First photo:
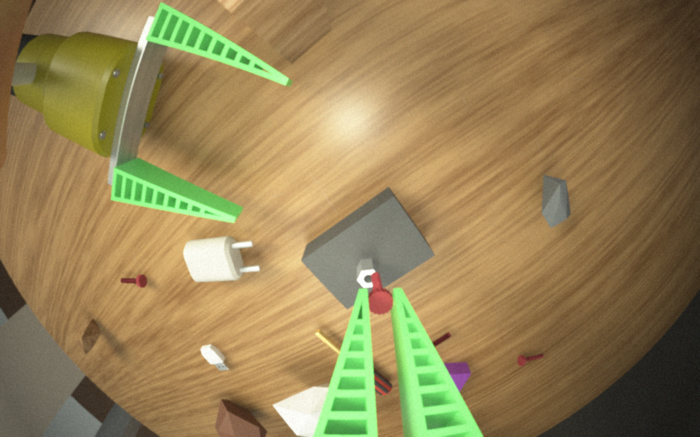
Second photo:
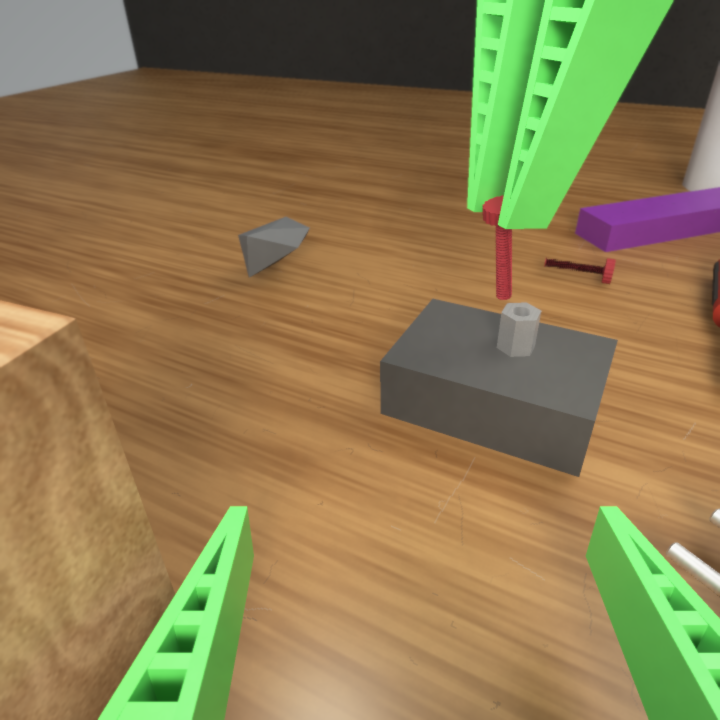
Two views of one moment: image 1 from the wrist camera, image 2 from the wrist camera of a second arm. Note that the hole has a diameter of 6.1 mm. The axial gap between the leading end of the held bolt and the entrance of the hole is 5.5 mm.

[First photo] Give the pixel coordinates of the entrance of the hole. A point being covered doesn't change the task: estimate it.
(368, 278)

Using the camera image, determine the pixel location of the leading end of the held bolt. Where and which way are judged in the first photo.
(375, 275)

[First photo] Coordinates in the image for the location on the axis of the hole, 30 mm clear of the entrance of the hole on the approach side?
(371, 311)

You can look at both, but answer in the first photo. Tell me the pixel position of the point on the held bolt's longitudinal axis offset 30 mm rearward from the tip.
(380, 301)

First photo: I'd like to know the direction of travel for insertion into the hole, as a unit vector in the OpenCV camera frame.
[0.01, -0.34, 0.94]

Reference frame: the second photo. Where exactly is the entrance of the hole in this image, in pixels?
(521, 311)

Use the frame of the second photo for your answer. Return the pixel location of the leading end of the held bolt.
(504, 296)

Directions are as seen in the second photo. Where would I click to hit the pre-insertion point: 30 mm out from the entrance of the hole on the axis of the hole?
(535, 223)

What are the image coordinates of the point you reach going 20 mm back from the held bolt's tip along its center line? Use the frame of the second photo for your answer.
(503, 240)

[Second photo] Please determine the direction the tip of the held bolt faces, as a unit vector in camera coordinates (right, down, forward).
[0.16, 0.76, 0.63]

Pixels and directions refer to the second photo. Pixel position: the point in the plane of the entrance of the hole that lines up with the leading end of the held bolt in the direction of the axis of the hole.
(501, 311)

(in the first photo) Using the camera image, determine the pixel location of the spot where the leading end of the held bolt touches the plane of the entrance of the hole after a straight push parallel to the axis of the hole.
(374, 270)

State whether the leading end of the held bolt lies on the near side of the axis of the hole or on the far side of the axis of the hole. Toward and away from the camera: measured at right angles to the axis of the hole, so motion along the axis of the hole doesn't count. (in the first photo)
near side

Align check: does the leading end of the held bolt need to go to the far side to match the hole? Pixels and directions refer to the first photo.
yes

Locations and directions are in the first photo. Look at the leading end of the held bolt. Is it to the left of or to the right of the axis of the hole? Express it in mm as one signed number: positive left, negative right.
-3.9

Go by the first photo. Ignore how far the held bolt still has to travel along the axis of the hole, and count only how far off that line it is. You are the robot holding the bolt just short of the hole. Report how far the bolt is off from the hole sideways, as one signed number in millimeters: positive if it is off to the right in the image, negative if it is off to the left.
+3.9 mm

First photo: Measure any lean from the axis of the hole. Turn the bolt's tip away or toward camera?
toward

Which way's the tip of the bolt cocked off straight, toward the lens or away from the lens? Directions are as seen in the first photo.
Away
